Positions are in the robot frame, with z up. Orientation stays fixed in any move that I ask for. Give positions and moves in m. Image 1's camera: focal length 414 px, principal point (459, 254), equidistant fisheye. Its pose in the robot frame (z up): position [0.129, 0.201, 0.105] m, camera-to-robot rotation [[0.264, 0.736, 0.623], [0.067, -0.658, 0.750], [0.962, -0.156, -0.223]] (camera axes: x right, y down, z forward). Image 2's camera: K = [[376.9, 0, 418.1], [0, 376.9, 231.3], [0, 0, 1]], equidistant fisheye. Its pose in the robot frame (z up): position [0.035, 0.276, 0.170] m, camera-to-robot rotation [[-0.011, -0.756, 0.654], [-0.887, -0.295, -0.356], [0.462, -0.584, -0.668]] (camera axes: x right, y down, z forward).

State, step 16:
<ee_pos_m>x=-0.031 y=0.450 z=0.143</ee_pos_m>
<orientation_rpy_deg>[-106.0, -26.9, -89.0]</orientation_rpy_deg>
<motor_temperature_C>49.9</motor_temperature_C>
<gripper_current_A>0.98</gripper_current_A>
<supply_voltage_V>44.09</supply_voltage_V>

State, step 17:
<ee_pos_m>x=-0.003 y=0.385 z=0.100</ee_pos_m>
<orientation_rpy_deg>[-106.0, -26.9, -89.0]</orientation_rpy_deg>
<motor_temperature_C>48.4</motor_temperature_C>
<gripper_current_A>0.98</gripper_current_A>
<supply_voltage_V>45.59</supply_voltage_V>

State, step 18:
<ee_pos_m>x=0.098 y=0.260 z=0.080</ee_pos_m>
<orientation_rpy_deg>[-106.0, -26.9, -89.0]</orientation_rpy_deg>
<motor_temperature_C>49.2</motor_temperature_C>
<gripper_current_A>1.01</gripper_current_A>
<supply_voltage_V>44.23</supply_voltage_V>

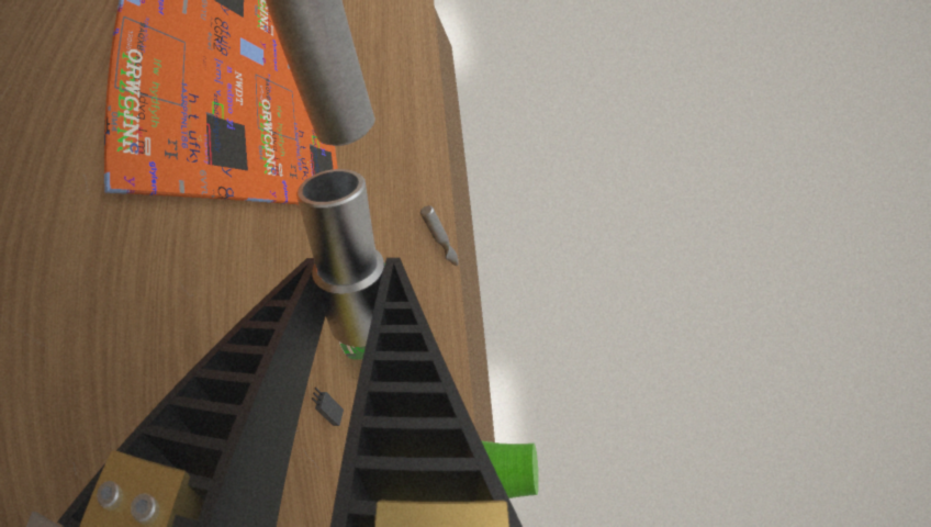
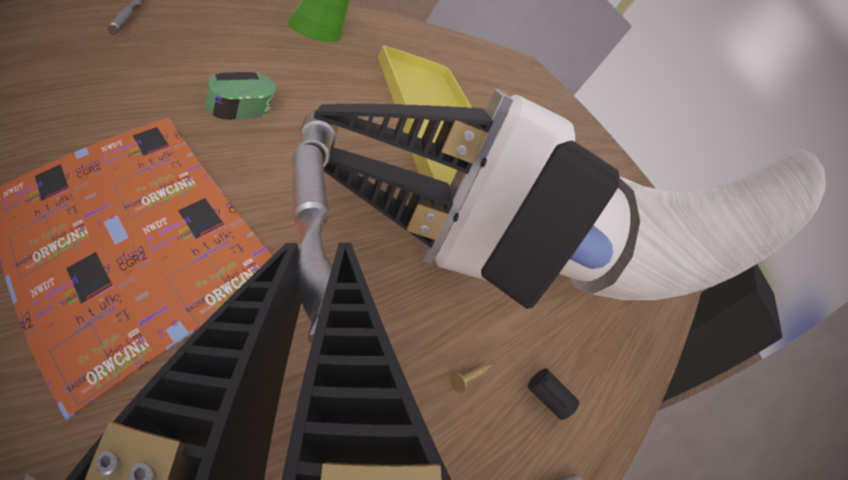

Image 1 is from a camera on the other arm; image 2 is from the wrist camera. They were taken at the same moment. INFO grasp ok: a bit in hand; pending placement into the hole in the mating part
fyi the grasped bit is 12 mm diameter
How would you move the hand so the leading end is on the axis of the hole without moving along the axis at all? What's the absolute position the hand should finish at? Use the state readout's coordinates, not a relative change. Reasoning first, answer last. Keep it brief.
Now at x=0.098 y=0.260 z=0.080
Move by x=-0.001 y=-0.002 z=-0.004
x: 0.098 - 0.001 = 0.097
y: 0.260 - 0.002 = 0.258
z: 0.080 - 0.004 = 0.076
Final answer: x=0.097 y=0.258 z=0.076
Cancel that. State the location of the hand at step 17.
x=-0.003 y=0.385 z=0.100
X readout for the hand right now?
0.098 m
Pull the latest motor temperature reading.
49.2 C
